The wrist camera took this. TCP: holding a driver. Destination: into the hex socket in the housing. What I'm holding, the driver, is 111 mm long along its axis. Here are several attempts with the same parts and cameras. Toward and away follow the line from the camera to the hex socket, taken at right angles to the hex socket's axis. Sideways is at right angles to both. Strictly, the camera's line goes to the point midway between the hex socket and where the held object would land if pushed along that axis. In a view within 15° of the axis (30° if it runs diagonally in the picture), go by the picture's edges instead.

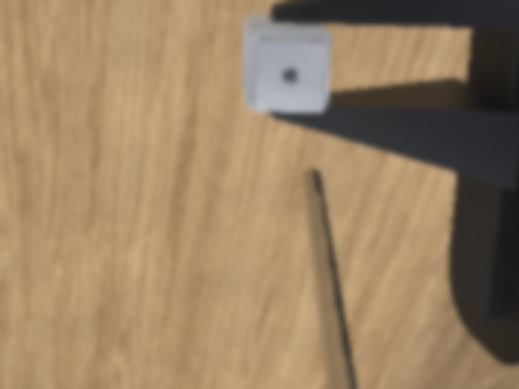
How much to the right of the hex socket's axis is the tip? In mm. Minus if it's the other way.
-2

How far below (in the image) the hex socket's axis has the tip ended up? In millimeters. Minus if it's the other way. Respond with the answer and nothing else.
+2

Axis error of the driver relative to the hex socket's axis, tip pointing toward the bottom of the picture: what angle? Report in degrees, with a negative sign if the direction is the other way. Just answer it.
-4.6
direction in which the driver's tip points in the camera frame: [0.06, -0.36, 0.93]

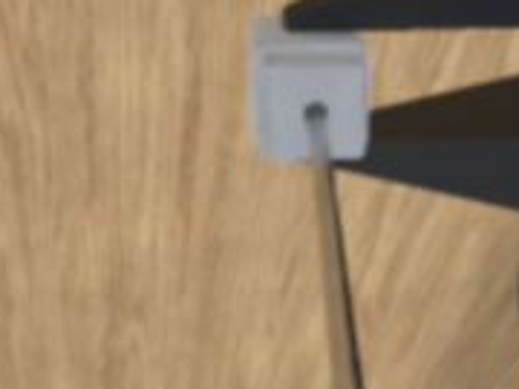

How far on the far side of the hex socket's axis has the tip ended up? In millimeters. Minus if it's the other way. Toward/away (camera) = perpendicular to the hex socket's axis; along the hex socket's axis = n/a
+1

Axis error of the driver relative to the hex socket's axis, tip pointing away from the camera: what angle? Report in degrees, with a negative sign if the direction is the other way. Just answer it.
-4.0
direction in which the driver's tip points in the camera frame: [0.06, -0.46, 0.88]

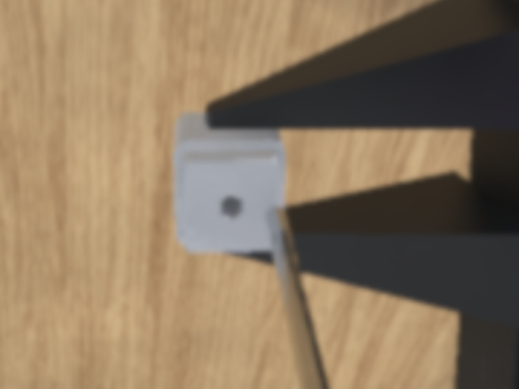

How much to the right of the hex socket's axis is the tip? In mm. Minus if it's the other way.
+7

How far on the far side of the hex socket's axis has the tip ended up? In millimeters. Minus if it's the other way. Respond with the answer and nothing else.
+2

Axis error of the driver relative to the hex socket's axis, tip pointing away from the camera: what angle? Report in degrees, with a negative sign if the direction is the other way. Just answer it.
0.0
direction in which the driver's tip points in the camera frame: [0.00, -0.29, 0.96]

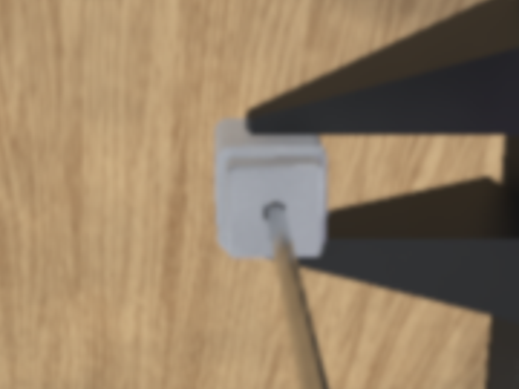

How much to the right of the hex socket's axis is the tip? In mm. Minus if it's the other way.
0

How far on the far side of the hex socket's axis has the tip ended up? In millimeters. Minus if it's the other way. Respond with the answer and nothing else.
0

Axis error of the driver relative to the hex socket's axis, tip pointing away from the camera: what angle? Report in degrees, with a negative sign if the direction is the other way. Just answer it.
0.0
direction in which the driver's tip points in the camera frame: [0.00, -0.29, 0.96]

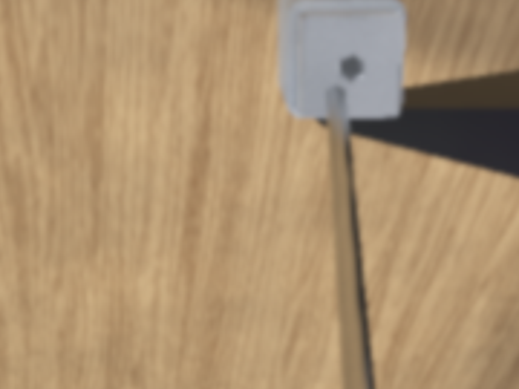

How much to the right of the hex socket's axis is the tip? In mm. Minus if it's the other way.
-2

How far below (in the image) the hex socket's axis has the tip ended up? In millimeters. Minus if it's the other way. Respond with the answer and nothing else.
+4

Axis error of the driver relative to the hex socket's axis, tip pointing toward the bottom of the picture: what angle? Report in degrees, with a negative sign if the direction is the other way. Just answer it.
-14.9
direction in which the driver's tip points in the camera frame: [0.09, -0.52, 0.85]

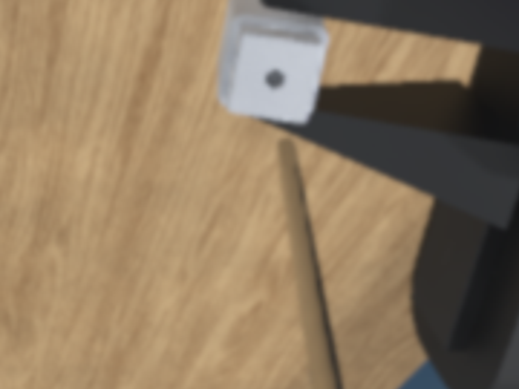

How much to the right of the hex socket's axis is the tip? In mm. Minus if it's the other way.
0

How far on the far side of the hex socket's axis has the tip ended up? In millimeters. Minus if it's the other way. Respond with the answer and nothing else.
0

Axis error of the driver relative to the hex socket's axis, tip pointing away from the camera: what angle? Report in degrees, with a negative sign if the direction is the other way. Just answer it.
0.0
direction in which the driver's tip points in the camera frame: [0.01, -0.42, 0.91]

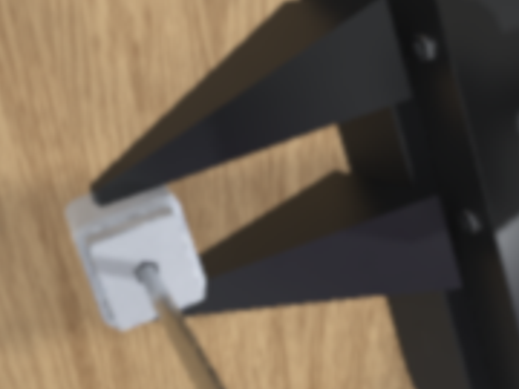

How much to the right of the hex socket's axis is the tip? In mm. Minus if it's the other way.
0

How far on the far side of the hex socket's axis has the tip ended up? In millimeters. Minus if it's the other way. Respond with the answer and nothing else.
0

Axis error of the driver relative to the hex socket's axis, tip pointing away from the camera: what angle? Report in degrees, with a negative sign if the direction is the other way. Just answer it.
-0.1
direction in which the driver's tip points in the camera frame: [-0.22, -0.17, 0.96]

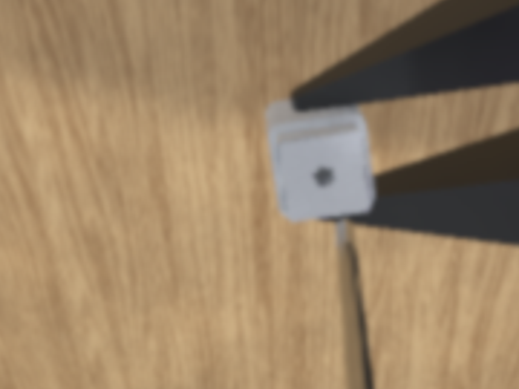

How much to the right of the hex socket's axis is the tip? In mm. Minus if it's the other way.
+1

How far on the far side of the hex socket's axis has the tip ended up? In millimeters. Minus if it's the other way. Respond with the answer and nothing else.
+2

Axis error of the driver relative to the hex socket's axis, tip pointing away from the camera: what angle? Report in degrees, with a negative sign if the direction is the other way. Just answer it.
+2.0
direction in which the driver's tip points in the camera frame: [0.12, -0.26, 0.96]
